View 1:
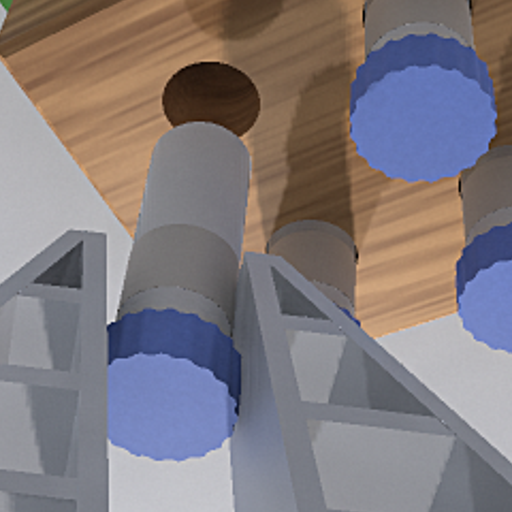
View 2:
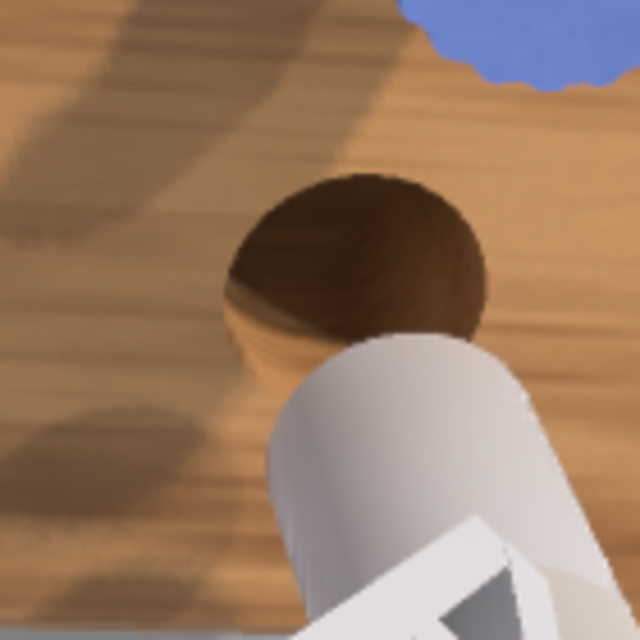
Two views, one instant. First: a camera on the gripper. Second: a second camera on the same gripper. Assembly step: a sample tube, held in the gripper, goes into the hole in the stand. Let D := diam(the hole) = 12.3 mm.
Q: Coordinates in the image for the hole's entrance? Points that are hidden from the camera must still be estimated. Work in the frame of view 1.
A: (210, 103)
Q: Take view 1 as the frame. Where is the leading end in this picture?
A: (202, 158)
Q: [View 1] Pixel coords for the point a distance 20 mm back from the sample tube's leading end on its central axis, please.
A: (183, 269)
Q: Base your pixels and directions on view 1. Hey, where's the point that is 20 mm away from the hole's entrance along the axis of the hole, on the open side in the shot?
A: (194, 200)
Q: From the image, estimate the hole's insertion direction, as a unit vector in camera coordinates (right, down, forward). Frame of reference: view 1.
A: [0.18, -0.62, 0.76]
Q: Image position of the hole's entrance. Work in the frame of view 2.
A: (356, 295)
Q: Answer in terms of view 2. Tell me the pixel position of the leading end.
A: (397, 444)
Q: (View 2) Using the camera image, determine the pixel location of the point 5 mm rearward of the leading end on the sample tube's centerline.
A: (421, 503)
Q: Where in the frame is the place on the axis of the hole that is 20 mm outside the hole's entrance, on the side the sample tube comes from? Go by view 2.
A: (445, 516)
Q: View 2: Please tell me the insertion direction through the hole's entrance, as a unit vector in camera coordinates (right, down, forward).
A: [-0.20, -0.40, 0.90]
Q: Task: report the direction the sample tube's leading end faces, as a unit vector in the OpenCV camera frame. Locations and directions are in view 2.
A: [-0.20, -0.40, 0.90]
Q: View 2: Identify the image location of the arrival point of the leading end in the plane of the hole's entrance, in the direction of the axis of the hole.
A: (343, 307)
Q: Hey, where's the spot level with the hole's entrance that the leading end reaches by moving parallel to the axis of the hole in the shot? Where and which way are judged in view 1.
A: (212, 98)
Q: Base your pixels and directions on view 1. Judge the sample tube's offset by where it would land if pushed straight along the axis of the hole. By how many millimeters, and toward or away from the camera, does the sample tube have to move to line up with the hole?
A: 0.8 mm away from the camera.
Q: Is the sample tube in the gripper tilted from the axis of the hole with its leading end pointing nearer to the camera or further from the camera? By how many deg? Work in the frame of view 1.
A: 0.0°
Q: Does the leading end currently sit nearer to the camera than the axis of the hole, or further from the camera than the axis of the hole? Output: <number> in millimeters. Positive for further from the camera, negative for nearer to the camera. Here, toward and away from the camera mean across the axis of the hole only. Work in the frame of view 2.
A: 0.3
